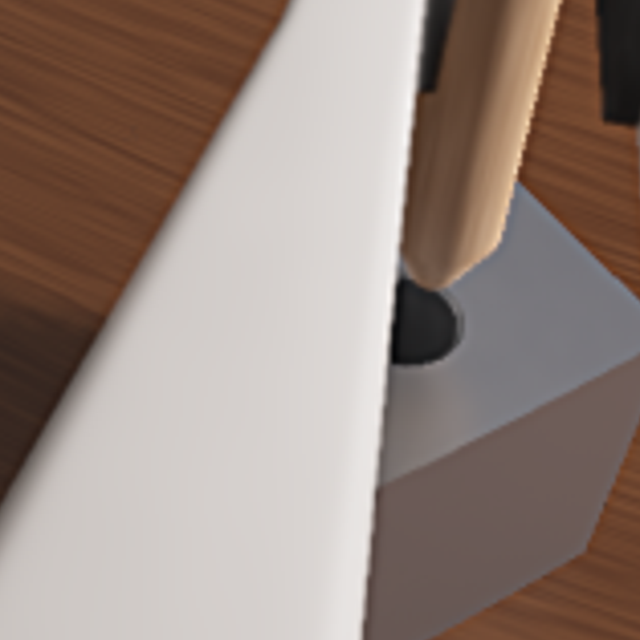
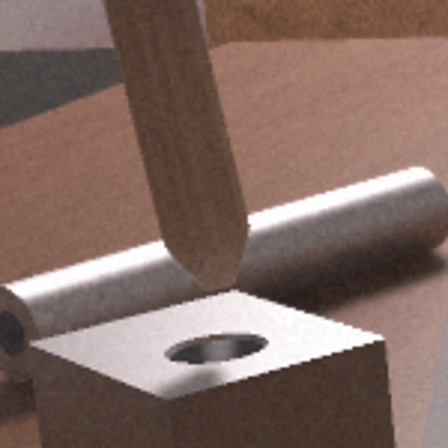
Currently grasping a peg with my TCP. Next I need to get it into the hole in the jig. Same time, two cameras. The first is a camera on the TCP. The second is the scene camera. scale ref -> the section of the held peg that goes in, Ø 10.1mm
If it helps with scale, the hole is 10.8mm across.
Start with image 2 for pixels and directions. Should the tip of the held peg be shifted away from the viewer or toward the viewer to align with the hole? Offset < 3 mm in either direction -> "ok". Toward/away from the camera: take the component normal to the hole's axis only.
ok

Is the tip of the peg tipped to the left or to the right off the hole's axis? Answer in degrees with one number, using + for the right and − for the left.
7

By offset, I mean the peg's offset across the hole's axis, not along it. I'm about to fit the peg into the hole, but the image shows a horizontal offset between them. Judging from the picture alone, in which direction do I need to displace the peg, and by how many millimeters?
Left, 1.1 mm.
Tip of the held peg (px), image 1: [430, 276]
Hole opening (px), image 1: [399, 316]
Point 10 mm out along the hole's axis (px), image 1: [416, 244]
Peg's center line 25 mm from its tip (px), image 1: [483, 47]
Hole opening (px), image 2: [216, 348]
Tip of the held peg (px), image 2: [219, 285]
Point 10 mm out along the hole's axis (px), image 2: [207, 265]
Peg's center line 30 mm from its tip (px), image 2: [158, 36]
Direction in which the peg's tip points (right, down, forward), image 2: [0.19, 0.96, 0.21]
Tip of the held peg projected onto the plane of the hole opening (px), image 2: [225, 343]
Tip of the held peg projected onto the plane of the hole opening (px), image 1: [418, 325]

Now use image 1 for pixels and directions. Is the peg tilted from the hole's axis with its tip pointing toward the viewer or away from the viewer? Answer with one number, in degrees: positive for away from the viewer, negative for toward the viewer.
-7

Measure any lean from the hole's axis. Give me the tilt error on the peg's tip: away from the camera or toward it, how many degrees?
Toward the camera, 7°
